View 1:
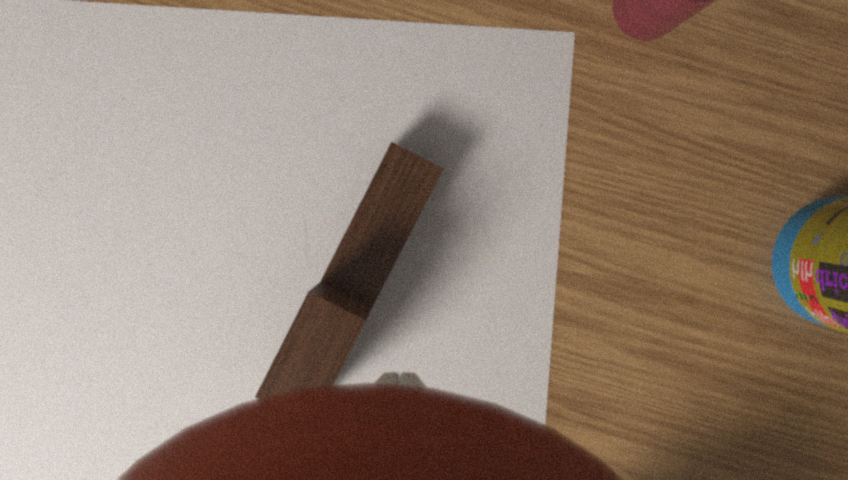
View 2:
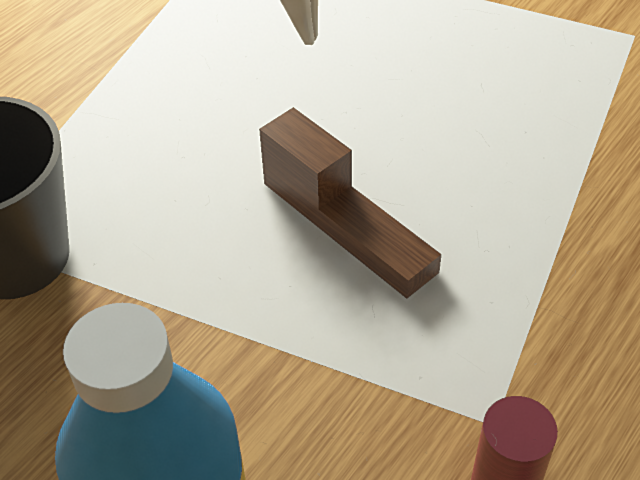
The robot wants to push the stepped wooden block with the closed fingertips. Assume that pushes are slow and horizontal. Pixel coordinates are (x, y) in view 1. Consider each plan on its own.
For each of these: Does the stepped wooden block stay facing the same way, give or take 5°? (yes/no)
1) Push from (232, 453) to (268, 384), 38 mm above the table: yes
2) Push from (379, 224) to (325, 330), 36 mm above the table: yes
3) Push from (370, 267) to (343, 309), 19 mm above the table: yes
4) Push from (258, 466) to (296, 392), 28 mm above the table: yes
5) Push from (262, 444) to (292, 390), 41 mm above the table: yes
